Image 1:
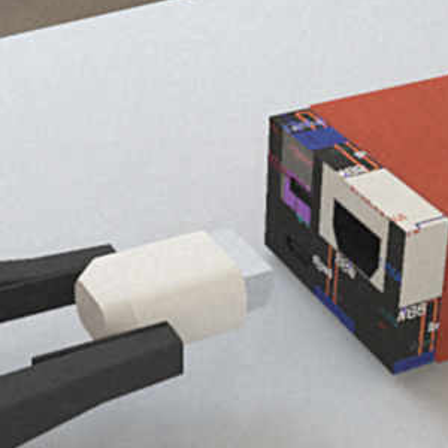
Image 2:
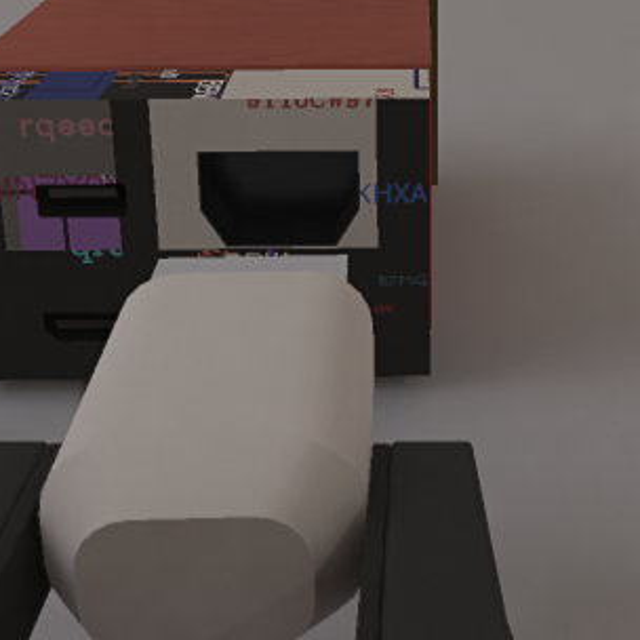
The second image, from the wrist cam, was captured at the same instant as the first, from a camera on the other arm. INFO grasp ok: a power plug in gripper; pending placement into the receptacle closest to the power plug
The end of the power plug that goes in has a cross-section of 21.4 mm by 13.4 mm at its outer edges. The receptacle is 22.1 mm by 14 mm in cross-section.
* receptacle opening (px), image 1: (355, 241)
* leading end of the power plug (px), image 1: (251, 269)
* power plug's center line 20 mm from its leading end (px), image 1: (181, 289)
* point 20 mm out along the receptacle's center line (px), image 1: (290, 259)
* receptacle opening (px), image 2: (279, 199)
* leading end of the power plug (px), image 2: (256, 308)
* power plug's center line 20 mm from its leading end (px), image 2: (234, 407)
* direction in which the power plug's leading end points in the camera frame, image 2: [-0.04, -0.27, 0.96]
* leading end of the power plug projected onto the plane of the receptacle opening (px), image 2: (285, 195)
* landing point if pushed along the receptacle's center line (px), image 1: (357, 241)
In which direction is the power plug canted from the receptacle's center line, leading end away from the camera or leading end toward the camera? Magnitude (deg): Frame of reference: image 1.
away, 1 degree
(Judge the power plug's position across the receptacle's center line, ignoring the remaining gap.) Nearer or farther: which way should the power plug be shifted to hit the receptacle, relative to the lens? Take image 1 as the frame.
Farther
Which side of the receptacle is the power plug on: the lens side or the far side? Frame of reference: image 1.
the lens side
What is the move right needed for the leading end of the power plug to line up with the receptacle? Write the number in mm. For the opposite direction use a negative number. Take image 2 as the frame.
-1
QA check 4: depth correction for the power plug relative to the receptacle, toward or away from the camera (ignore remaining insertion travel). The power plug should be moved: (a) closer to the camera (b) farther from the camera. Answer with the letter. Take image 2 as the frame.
b
